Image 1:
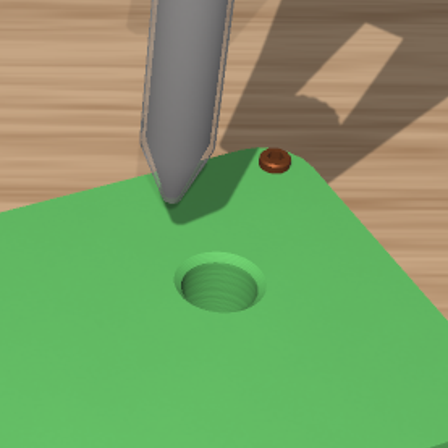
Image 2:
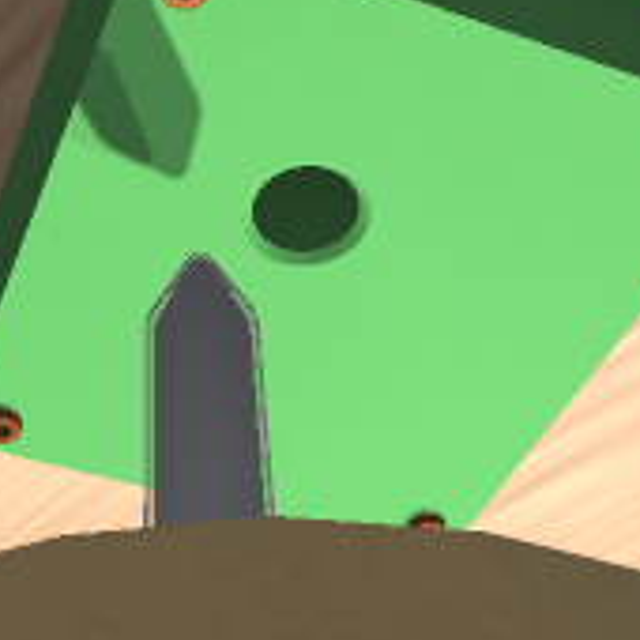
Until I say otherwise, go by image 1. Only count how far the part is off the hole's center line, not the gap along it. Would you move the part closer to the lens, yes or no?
Yes

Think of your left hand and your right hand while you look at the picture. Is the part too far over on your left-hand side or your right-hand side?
It's too far over on the left-hand side.
